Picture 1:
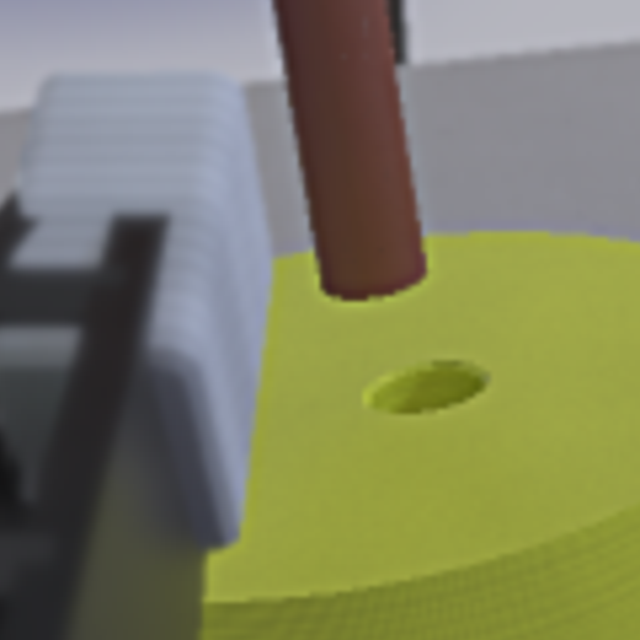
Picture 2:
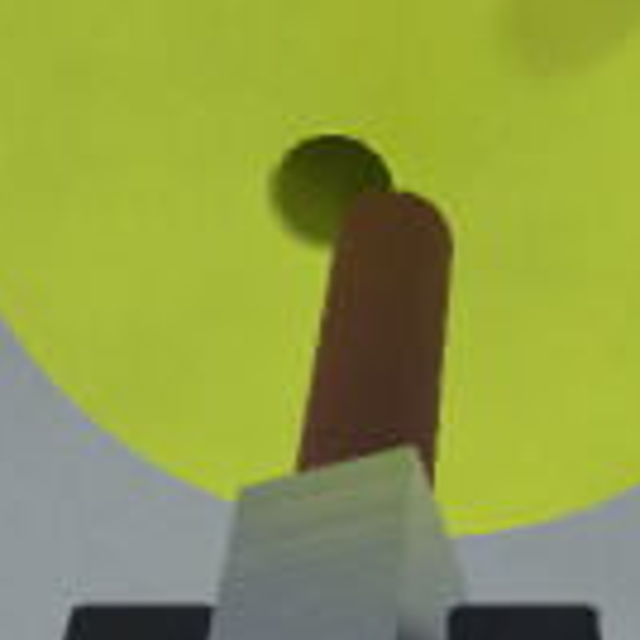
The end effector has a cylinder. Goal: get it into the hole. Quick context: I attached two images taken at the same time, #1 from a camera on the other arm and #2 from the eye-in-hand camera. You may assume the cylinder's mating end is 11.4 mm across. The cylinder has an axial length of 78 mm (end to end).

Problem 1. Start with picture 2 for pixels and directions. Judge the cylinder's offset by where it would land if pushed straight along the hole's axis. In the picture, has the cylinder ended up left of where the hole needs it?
No
